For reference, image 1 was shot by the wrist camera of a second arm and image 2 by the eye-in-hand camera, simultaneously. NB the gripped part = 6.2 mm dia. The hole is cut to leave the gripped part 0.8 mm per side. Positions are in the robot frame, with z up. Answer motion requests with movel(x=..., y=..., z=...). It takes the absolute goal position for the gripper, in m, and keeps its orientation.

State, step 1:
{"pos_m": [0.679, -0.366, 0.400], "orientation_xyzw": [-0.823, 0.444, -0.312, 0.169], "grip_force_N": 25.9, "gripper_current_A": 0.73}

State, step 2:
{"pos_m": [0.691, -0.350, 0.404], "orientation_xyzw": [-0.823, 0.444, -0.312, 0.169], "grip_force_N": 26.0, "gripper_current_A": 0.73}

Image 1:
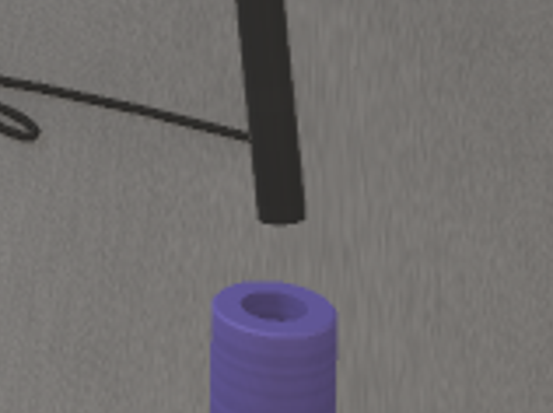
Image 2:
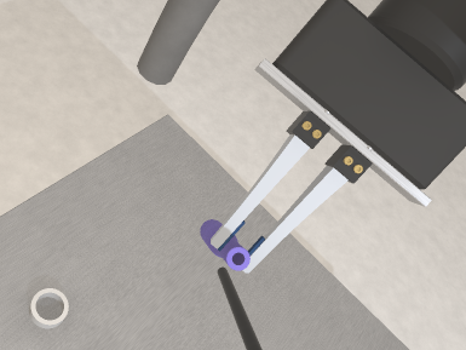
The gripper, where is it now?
[0.691, -0.350, 0.404]

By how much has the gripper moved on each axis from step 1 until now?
[0.012, 0.016, 0.004]

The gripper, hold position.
movel(x=0.691, y=-0.350, z=0.404)
